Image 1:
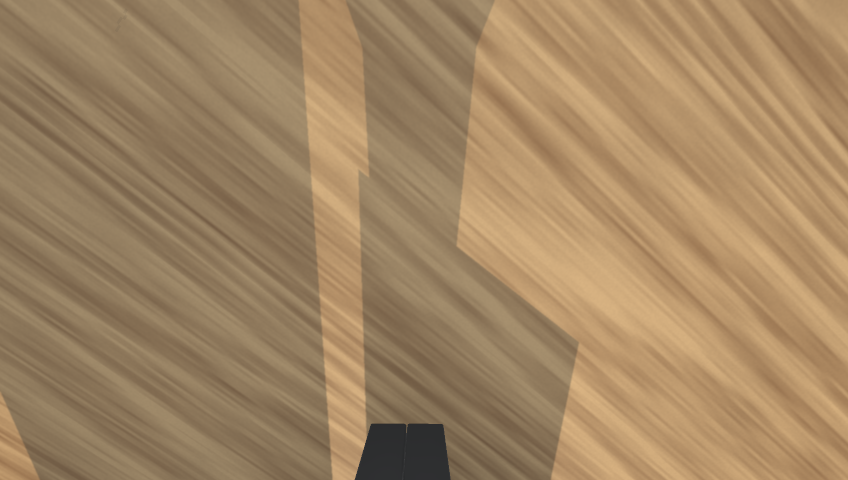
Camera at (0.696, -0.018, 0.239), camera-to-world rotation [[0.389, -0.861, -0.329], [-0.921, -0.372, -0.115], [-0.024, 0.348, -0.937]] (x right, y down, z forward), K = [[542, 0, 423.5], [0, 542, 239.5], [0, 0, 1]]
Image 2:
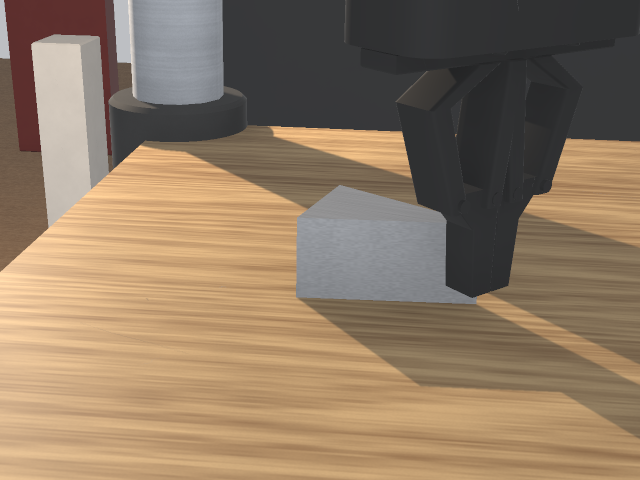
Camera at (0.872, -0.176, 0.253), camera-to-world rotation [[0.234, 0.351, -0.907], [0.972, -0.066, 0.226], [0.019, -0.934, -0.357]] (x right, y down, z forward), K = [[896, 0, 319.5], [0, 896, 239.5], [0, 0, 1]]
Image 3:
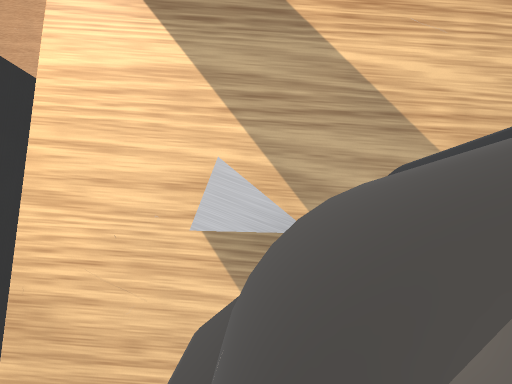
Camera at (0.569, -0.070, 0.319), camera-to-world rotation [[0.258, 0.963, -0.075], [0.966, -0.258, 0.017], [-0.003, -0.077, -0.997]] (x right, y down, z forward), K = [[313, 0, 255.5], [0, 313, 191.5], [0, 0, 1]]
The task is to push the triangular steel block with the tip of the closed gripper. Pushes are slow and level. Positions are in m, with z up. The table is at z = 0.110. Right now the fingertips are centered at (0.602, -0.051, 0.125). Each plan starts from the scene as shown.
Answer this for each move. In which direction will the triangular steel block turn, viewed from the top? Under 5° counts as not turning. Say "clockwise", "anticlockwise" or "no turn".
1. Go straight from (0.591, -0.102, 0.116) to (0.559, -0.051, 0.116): anticlockwise
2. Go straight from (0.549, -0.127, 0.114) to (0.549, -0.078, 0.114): clockwise
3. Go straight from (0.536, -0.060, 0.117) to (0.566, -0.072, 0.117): clockwise
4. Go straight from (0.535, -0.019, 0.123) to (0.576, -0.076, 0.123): clockwise
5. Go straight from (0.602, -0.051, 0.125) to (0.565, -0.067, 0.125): anticlockwise
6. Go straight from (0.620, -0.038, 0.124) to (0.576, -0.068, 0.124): anticlockwise
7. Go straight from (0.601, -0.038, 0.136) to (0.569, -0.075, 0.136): anticlockwise
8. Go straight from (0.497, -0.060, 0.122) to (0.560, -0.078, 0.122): anticlockwise
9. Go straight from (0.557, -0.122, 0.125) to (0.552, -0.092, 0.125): clockwise
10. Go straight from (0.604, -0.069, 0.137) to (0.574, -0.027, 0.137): anticlockwise
